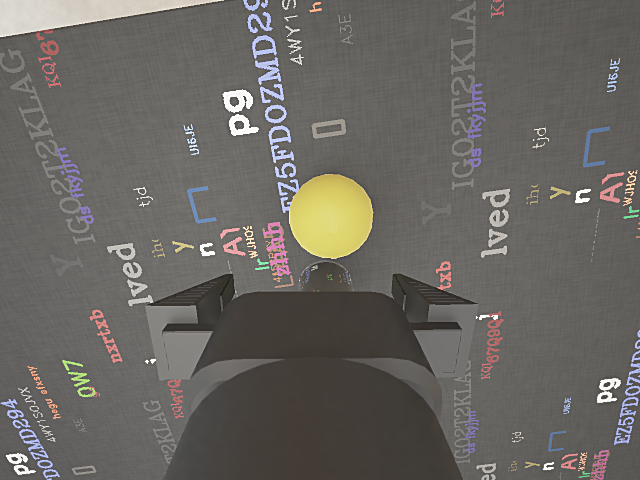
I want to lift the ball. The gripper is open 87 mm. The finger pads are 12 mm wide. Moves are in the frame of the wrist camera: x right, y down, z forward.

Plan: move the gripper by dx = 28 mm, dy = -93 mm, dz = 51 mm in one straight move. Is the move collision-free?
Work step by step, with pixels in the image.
Path of the gripper's tip: [313, 283] to [354, 142]
Height above the table: 133 mm to 54 mm
Nothing is in the way.
Answer: Yes.
